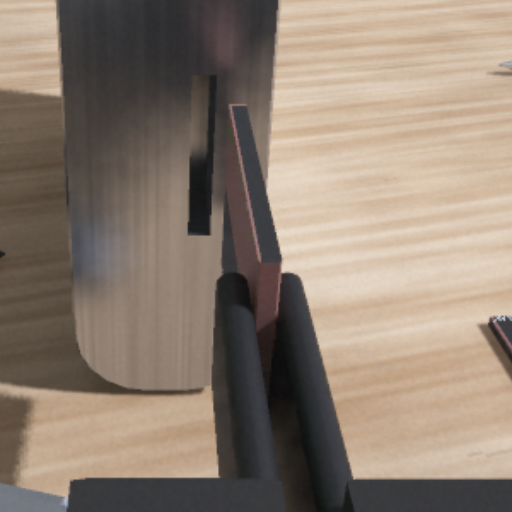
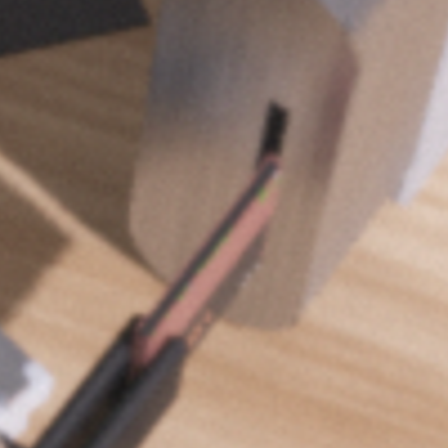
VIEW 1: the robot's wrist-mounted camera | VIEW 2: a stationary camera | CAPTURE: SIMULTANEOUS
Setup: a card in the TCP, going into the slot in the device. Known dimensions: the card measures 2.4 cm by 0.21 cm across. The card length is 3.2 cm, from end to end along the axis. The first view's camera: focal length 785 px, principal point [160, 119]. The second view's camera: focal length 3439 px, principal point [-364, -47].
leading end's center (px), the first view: [232, 187]
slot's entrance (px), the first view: [201, 159]
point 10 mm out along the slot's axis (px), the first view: [205, 198]
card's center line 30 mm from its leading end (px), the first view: [259, 351]
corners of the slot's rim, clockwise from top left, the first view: [191, 74], [216, 75], [210, 235], [187, 235]
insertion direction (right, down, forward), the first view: [0.00, -0.44, 0.90]
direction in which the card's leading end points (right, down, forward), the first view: [0.00, -0.44, 0.90]
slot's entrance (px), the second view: [268, 158]
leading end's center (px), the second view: [266, 208]
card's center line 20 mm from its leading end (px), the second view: [184, 315]
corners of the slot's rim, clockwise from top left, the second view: [268, 98], [290, 111], [267, 215], [246, 203]
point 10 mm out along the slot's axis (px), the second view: [228, 210]
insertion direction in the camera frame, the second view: [0.61, -0.65, 0.46]
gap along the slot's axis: 6.6 mm
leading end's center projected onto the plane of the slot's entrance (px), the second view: [292, 174]
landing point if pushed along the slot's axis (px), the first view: [228, 162]

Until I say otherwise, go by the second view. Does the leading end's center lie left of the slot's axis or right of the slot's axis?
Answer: right

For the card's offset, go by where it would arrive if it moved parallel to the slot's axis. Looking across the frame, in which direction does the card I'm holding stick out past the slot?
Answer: To the right.
